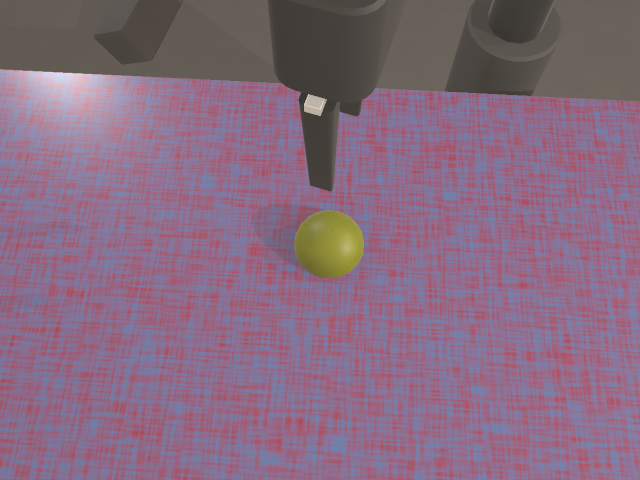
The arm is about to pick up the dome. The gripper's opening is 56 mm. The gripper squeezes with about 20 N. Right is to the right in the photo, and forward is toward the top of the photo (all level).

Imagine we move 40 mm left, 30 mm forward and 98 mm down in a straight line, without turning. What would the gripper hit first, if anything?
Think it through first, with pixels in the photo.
Path of the gripper's tip: [335, 147] to [283, 179]
Height above the table: 128 mm to 30 mm
Nothing is in the way.
Answer: Nothing
